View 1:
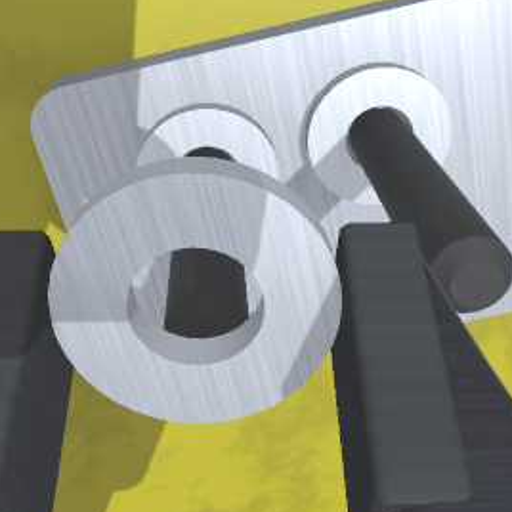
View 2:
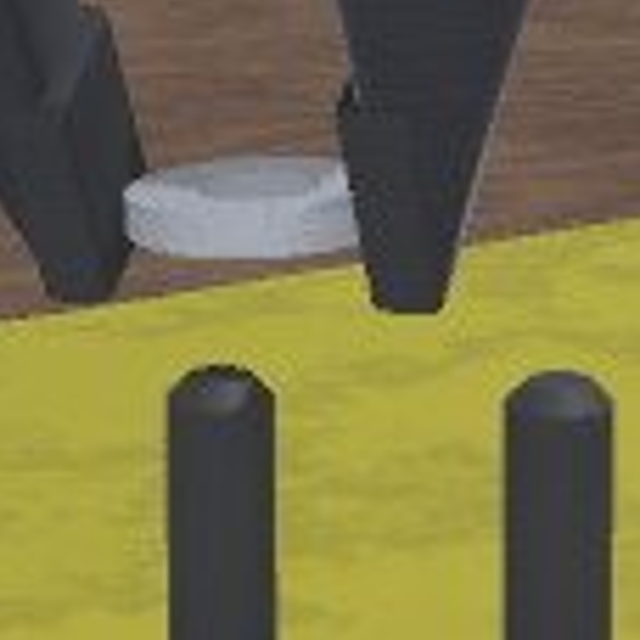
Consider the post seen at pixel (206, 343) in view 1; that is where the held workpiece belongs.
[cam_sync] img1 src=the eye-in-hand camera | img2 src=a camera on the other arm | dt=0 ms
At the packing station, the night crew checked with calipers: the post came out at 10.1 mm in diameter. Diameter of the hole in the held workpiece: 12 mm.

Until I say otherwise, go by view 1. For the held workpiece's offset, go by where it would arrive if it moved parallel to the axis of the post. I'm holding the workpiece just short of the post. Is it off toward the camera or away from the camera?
It's off toward the camera.
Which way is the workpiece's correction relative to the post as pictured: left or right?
Right
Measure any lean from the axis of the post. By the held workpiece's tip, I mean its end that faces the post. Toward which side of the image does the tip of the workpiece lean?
Right
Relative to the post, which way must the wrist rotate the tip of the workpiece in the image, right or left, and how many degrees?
Left, 2 degrees
